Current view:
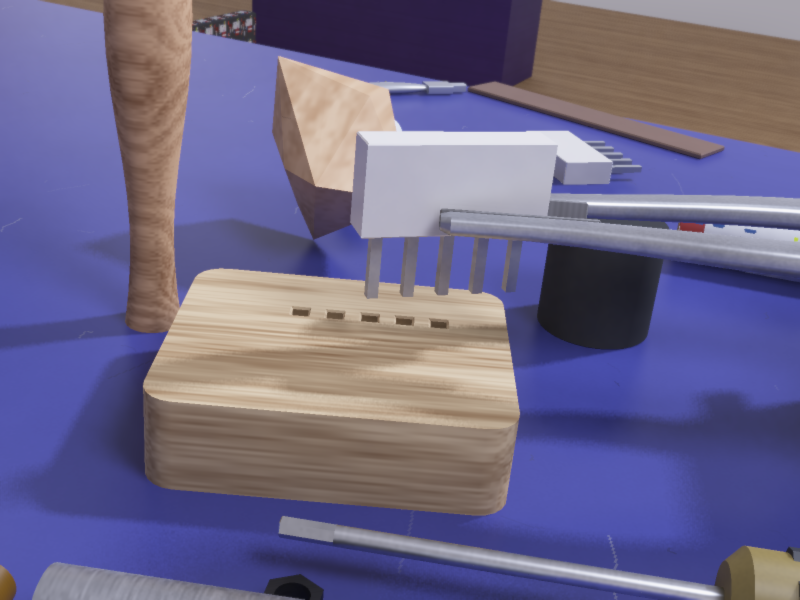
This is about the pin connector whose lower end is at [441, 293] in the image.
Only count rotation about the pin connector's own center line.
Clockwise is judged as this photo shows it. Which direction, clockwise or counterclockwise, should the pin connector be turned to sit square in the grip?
clockwise
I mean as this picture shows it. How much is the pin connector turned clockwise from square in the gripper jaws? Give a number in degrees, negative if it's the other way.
-18.2
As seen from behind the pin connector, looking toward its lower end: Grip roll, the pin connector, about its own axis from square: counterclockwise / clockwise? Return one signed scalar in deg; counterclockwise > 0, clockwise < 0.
18.2
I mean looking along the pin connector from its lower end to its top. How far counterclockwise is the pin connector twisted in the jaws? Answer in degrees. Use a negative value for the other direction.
-18.2
